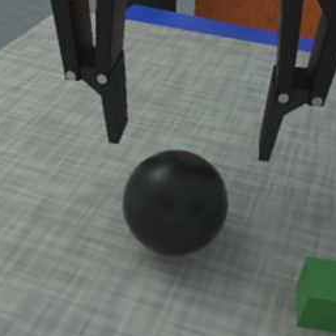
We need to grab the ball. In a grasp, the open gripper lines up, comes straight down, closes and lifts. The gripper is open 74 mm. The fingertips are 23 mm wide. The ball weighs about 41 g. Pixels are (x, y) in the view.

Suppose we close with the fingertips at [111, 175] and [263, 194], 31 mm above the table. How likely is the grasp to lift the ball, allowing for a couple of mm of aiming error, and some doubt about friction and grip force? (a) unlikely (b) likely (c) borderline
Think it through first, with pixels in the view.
Way in: clear.
The fingers overlap it by 20 mm from their tips.
Width at the pads: 48 mm
Once gripped, the pads press on it about 10° from head-on.
Weight: about 41 g
Center of mass: [175, 203], 8 mm horizontally from the middle of where it's gripped
The pads can hold that.
Answer: b
